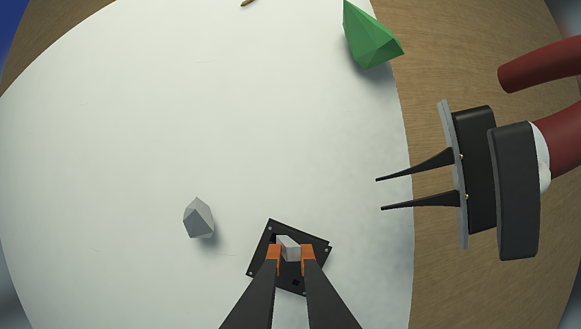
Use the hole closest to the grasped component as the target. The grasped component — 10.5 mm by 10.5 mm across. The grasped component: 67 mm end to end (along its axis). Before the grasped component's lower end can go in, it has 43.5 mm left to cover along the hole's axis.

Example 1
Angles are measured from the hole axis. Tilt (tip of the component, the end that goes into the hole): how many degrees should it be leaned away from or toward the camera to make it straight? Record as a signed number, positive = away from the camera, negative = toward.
-11°
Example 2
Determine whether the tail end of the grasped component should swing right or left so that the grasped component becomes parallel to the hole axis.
left
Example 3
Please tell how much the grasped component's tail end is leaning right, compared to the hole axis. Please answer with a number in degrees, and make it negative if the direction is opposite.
8
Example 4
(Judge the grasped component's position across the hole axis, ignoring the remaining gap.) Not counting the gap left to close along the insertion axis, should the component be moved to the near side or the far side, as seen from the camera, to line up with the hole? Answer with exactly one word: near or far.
far
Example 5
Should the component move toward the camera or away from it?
away
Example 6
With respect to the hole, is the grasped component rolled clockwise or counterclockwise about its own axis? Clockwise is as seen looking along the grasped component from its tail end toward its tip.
counterclockwise
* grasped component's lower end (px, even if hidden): (281, 240)
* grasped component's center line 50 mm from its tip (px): (290, 249)
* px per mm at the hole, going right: 0.9
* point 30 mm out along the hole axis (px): (273, 247)
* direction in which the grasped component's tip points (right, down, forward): [-0.17, 0.18, 0.97]
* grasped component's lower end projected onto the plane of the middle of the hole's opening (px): (282, 228)
